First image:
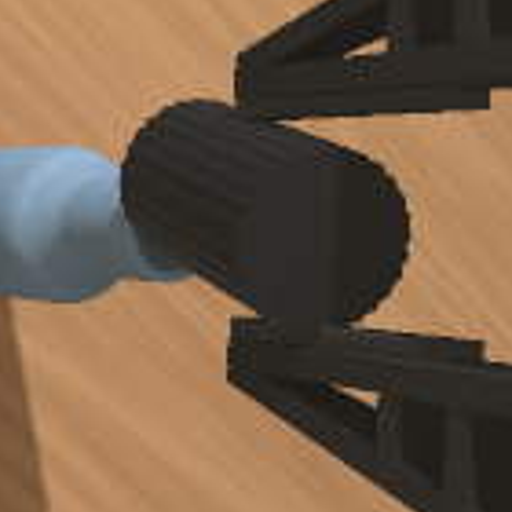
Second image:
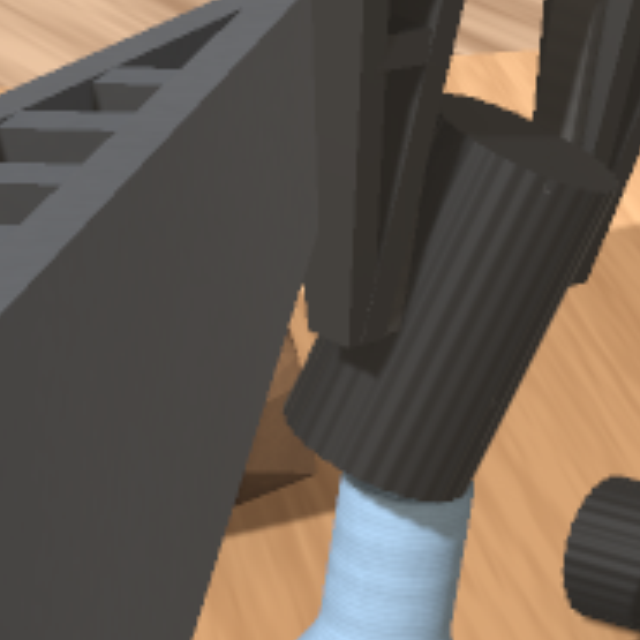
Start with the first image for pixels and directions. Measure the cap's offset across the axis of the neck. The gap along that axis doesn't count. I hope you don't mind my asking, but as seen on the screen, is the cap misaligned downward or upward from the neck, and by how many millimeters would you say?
Upward, 5.3 mm

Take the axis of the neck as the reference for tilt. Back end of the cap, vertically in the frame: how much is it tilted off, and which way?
11°, down

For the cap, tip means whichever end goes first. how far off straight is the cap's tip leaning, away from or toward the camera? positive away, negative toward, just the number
+12°

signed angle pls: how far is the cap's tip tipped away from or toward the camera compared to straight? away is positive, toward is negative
+12°

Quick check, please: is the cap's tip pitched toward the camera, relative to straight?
No
